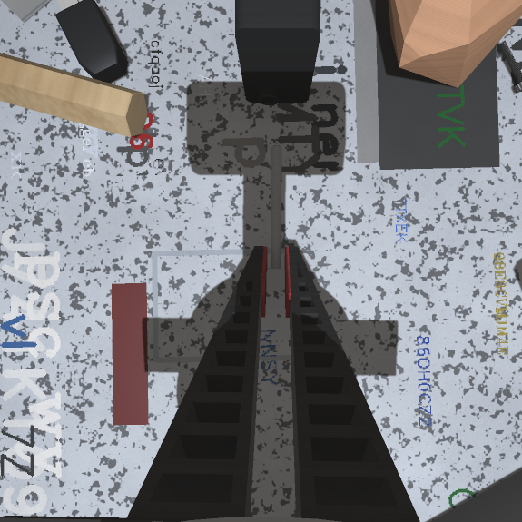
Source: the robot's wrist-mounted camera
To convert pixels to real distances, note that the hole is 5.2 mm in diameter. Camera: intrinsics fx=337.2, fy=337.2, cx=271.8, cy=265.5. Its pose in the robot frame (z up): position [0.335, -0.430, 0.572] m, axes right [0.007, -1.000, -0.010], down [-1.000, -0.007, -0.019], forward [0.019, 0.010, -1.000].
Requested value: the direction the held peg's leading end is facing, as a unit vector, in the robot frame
[1.00, 0.00, 0.00]
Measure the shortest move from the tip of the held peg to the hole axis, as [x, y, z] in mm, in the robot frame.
[0.0, 3.9, -0.6]
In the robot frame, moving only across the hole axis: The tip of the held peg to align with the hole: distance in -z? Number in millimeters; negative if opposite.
0.6
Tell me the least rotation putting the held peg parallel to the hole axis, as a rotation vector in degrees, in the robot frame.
[0, 0, 0]
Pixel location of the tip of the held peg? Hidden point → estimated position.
(276, 146)
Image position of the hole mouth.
(267, 101)
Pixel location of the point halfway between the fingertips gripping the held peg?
(275, 258)
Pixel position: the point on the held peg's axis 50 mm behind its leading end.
(275, 264)
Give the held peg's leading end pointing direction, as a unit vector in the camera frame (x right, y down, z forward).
[0.01, -1.00, 0.02]
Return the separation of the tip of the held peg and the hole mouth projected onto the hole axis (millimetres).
19.8 mm
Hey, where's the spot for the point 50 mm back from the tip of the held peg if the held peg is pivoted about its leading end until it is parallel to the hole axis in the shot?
(275, 264)
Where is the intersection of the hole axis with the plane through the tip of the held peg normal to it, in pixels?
(267, 147)
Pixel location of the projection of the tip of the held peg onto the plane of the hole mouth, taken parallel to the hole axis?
(277, 100)
